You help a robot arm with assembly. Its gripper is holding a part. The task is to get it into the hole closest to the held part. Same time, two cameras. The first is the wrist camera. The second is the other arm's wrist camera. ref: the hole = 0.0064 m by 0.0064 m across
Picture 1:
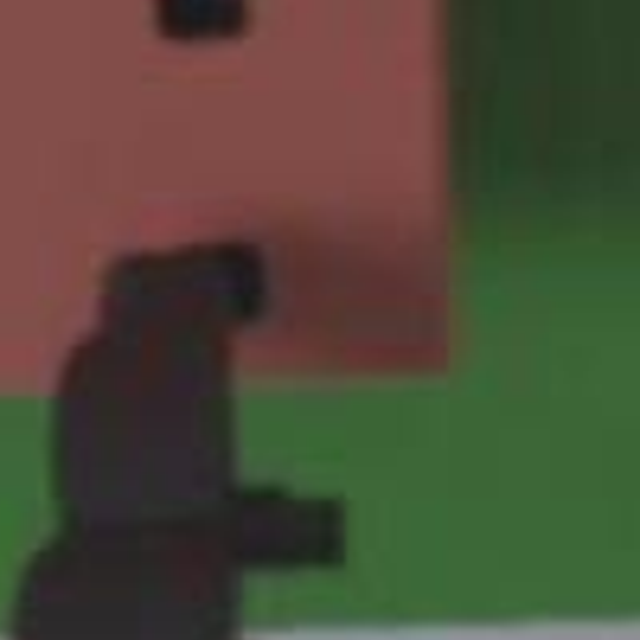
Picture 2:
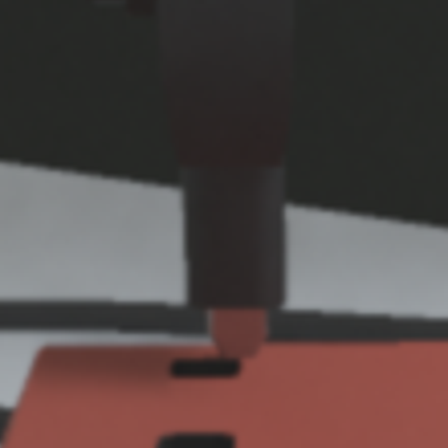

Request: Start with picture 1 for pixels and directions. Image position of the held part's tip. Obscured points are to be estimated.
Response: [171, 281]

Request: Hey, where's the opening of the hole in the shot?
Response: [218, 284]

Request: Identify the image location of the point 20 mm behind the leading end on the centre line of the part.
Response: [157, 423]

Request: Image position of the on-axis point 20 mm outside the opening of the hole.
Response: [207, 415]

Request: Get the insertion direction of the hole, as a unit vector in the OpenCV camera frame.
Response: [0.03, -0.43, 0.90]

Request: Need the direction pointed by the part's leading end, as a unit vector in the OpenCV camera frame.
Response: [0.02, -0.46, 0.89]

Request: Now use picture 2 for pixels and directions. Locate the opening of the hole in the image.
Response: [205, 367]

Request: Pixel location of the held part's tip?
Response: [239, 355]

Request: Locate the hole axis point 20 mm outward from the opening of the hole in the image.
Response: [197, 154]

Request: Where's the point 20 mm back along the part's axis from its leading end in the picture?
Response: [232, 138]

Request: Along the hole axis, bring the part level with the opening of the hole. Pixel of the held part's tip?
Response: [239, 371]

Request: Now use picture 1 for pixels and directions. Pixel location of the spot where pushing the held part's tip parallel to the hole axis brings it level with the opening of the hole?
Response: [172, 271]

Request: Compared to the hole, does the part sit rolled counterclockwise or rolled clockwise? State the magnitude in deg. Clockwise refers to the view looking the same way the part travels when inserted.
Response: 0 deg

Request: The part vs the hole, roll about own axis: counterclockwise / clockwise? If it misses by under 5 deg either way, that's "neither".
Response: neither

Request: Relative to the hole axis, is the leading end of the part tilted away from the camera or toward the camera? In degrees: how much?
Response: toward, 2 deg

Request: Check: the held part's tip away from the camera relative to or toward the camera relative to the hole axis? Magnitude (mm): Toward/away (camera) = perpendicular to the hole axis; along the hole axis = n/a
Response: toward, 1 mm

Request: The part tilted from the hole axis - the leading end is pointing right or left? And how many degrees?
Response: 0 deg

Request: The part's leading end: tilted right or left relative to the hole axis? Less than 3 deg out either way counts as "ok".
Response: ok

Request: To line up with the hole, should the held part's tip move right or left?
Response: right

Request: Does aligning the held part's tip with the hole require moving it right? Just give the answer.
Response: yes

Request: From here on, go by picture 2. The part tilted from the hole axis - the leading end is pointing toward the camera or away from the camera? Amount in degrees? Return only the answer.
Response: toward, 2 deg
